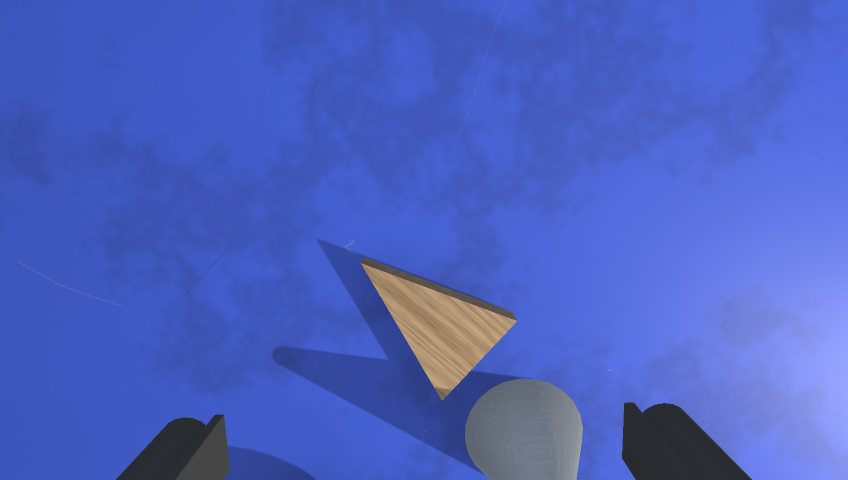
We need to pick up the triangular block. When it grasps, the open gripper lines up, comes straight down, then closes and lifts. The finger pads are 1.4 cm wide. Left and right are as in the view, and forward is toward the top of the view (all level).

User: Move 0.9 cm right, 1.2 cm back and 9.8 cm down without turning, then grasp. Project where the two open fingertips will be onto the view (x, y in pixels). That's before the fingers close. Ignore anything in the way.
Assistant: (340, 334) and (552, 328)

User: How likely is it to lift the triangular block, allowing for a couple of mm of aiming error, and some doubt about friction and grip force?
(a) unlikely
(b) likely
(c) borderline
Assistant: a
